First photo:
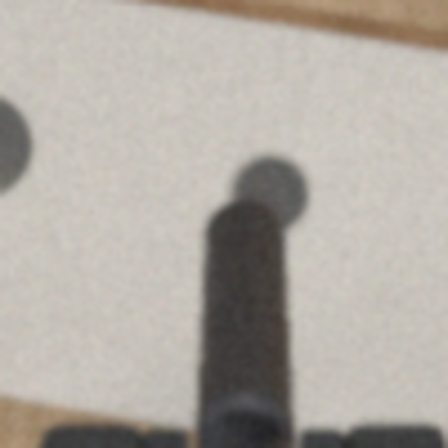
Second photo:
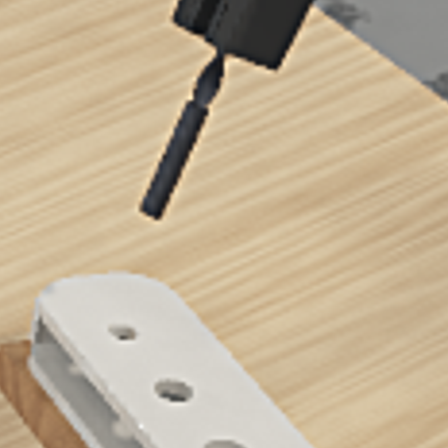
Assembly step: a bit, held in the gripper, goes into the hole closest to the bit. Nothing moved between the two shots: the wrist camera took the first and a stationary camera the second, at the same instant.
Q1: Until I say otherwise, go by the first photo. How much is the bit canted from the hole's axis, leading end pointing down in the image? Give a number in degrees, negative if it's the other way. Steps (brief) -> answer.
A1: Leading end at (245, 232)
20 mm back along its center line: (245, 358)
If it were straight, that would be at (223, 254)
The difference has a component of 106.1 px down in the image
At about 14.73 px/mm, that's 106.1 / 14.73 = 7.2 mm
Its back end leans asin(7.2 / 20) = 21° that way, so its leading end points up in the image
Answer: -21
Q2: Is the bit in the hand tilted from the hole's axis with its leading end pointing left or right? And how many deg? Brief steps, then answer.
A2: Leading end at (245, 232)
20 mm back along its center line: (245, 358)
If it were straight, that would be at (223, 254)
The difference has a component of 19.6 px right
At about 14.77 px/mm, that's 19.6 / 14.77 = 1.3 mm
Its back end leans asin(1.3 / 20) = 4° that way, so its leading end points left
Answer: 4° left
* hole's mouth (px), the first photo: (270, 195)
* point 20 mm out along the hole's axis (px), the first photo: (257, 207)
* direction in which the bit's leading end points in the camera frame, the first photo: [0.00, -0.43, 0.90]
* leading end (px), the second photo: (149, 215)
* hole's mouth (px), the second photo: (123, 331)
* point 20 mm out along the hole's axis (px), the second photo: (136, 265)
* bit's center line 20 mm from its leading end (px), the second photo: (181, 144)
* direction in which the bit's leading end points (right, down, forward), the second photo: [-0.42, 0.86, 0.27]
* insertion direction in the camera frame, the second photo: [-0.21, 0.79, 0.57]
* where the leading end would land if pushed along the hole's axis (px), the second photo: (127, 330)
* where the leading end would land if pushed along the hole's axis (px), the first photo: (270, 205)
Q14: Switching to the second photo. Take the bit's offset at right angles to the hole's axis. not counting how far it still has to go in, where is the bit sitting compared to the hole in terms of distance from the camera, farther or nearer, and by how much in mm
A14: farther, 0.7 mm
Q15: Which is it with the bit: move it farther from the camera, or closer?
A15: Move it closer to the camera, 0.7 mm.
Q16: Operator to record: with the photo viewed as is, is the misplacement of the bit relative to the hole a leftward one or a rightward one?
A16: Rightward
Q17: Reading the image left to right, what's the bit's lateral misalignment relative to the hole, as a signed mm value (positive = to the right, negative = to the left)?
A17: +0.8 mm
